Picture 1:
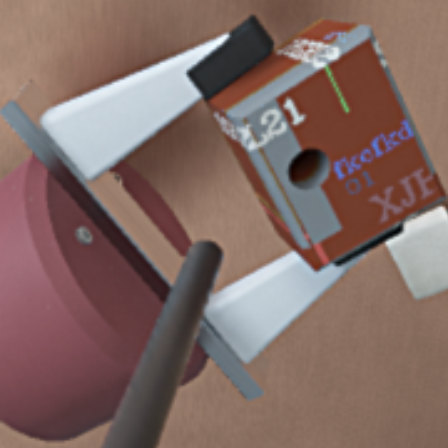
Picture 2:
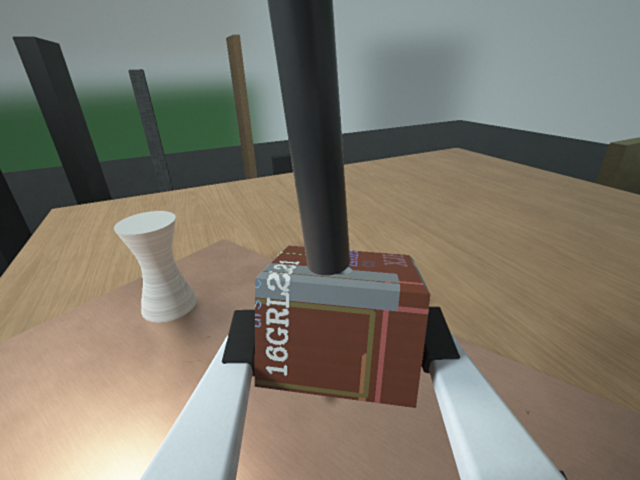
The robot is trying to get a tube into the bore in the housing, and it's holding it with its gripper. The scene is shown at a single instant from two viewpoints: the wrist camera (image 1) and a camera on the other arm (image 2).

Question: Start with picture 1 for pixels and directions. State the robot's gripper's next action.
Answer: Swing the tube's tail end 20° right and 6° up in the image, pivoting on its tip. Shift the tube 23 mm right and 17 mm up in the image. Then slide it straight in.
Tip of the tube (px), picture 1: (205, 256)
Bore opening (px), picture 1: (308, 169)
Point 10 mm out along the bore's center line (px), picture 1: (323, 179)
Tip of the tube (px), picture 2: (328, 262)
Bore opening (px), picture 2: (334, 269)
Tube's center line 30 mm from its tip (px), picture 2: (309, 84)
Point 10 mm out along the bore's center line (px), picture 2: (336, 233)
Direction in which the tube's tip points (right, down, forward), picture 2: [0.10, 0.85, 0.52]
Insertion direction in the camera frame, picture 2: [-0.05, 0.97, 0.22]
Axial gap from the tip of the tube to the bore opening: 10 mm
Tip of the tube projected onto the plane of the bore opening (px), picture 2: (325, 314)
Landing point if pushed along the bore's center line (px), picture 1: (196, 242)
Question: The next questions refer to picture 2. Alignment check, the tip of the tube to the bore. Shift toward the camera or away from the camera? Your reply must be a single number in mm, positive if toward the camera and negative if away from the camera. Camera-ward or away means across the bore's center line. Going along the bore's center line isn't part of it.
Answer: -29
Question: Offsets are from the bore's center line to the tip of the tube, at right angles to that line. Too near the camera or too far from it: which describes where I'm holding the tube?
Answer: Too near the camera.
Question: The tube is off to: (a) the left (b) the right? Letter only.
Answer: a
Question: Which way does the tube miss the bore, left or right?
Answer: left
